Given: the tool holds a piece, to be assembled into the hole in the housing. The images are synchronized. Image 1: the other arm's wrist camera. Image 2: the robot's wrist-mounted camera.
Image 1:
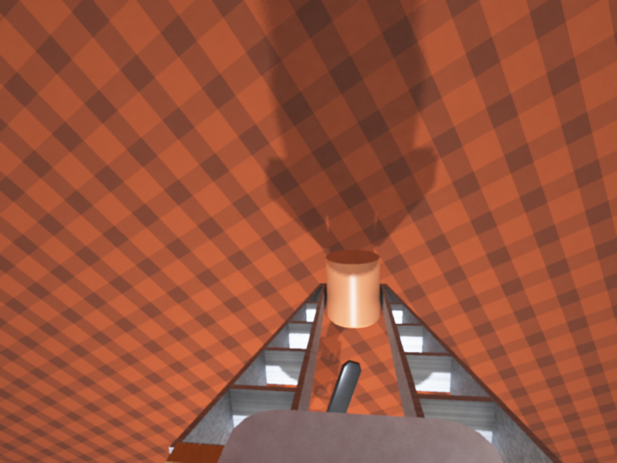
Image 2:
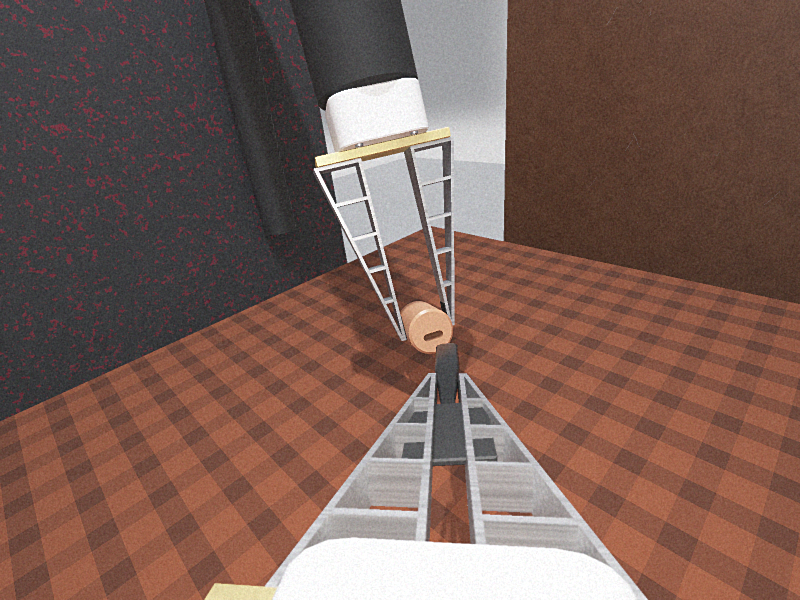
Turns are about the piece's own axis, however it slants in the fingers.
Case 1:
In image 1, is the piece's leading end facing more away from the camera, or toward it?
toward
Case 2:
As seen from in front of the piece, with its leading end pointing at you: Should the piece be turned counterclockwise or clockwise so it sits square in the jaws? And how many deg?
5° counterclockwise
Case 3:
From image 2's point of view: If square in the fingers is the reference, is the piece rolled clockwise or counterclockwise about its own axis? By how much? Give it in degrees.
5° counterclockwise
